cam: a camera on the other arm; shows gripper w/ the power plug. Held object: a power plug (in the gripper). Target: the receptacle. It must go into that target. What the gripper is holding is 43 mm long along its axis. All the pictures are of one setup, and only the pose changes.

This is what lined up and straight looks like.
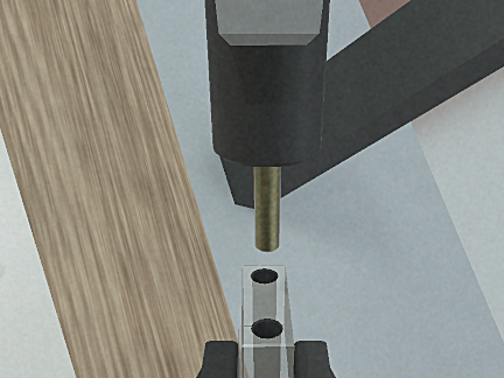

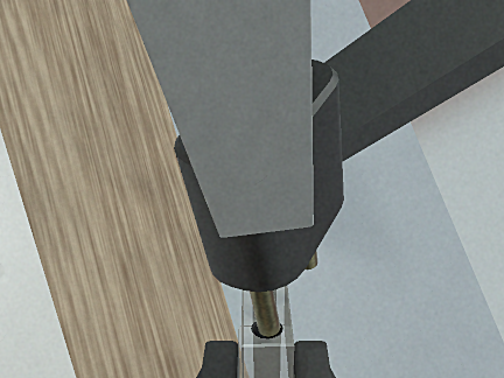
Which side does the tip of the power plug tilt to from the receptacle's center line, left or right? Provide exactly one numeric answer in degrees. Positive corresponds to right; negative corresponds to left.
8
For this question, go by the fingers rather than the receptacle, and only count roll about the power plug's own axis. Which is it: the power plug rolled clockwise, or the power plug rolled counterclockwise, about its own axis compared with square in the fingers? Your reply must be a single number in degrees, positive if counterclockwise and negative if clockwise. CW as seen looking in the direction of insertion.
-28
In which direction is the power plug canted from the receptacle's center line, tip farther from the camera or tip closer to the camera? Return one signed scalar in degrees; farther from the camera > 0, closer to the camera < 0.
12
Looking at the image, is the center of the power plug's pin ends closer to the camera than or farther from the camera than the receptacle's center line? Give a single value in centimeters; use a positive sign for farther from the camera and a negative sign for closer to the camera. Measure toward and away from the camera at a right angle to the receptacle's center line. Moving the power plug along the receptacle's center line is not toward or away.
-0.25
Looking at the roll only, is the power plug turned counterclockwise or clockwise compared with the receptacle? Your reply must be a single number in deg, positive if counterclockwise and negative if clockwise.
-29
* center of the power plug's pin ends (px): [289, 295]
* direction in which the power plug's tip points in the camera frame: [0.14, 0.69, 0.71]

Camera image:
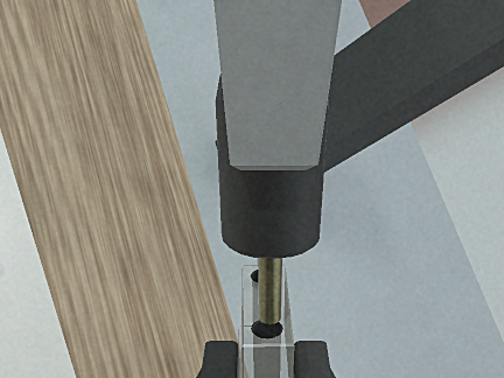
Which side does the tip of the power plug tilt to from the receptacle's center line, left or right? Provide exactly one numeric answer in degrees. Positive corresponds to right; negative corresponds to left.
0
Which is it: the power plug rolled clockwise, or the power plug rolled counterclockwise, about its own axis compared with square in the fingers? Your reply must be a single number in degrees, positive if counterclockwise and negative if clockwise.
0
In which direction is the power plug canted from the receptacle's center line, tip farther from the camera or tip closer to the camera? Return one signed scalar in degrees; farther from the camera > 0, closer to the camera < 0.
0
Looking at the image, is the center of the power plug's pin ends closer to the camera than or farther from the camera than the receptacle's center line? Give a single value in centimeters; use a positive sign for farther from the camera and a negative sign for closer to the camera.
0.00
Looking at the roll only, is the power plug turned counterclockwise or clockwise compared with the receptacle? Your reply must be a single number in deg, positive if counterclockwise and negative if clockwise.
0
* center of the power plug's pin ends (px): [268, 291]
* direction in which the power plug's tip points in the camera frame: [-0.01, 0.83, 0.56]

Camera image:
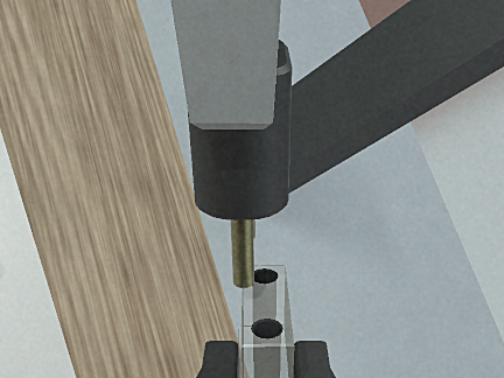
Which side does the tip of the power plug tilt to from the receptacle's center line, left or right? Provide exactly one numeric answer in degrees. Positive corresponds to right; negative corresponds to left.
0
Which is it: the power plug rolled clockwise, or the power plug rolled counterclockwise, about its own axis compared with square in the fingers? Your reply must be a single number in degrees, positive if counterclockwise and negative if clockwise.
1
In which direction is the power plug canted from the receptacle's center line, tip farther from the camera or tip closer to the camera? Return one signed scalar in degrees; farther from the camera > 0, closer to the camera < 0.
0
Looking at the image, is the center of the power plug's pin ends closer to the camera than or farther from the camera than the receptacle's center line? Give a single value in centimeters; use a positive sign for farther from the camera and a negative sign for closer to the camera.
0.77
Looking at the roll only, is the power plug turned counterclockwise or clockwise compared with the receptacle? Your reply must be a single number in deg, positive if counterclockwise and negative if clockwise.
-1
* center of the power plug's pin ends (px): [244, 259]
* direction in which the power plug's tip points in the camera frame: [0.00, 0.83, 0.55]

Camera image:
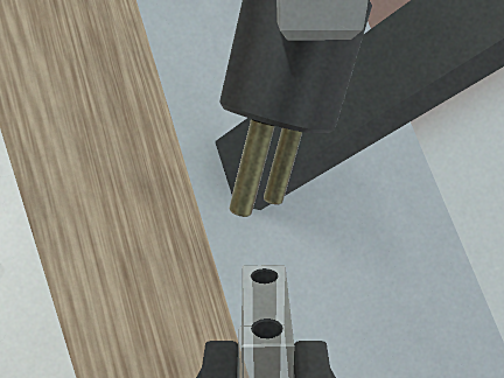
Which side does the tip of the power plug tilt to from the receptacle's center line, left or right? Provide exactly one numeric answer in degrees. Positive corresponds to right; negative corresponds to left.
-15
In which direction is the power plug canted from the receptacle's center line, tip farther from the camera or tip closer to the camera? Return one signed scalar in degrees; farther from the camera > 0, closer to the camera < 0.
-13
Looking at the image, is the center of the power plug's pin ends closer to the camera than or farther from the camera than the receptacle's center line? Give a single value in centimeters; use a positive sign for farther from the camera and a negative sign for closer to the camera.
0.62
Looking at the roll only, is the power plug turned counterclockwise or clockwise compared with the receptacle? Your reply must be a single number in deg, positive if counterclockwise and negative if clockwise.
-24
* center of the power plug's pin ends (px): [257, 207]
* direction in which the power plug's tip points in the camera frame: [-0.26, 0.90, 0.34]

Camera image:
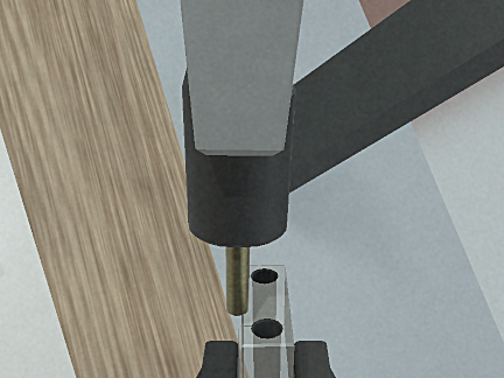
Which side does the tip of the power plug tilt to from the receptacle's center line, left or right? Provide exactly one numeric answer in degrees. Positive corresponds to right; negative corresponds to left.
-2
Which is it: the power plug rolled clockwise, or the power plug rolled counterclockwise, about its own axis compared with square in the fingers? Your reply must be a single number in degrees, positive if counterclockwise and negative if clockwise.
0
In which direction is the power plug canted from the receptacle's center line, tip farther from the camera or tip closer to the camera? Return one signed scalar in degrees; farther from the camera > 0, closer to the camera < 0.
-1
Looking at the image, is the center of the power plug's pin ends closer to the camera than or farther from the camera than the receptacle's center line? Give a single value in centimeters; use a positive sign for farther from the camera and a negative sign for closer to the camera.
0.07
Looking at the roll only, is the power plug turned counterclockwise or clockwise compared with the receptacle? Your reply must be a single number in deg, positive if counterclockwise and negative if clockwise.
2
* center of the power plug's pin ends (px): [236, 284]
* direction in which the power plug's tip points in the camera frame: [-0.04, 0.84, 0.55]

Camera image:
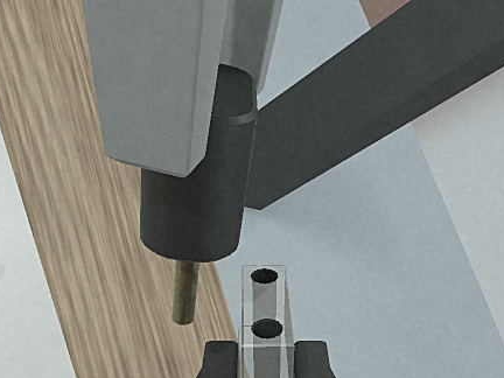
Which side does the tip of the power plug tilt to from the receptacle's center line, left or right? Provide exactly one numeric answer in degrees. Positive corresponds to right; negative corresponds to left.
-9
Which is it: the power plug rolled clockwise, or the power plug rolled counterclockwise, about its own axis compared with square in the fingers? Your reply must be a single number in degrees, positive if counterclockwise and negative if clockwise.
14
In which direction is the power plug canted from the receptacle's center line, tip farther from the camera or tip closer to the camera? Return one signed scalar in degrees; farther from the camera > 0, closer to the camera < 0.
2
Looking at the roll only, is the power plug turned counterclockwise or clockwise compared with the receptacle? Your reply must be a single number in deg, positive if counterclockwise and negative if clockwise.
0
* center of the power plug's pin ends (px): [187, 290]
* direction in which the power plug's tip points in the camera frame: [-0.15, 0.81, 0.57]

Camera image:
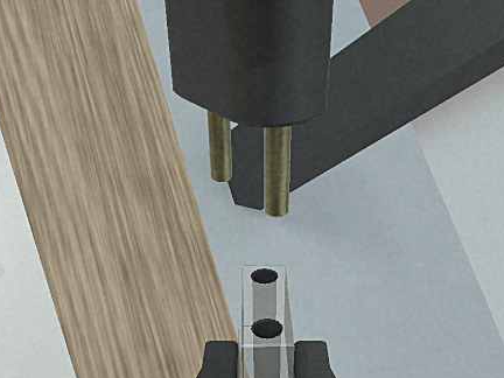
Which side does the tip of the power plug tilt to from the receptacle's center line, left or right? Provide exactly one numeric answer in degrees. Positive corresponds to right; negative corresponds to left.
0
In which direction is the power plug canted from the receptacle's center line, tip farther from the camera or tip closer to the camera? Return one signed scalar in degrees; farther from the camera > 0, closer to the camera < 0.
0
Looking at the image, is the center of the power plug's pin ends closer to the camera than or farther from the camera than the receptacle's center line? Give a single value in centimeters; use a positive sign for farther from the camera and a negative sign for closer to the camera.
0.17
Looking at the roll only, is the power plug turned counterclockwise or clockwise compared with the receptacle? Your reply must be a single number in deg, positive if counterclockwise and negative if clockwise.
33
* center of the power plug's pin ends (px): [247, 194]
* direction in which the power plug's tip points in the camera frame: [0.00, 0.83, 0.55]
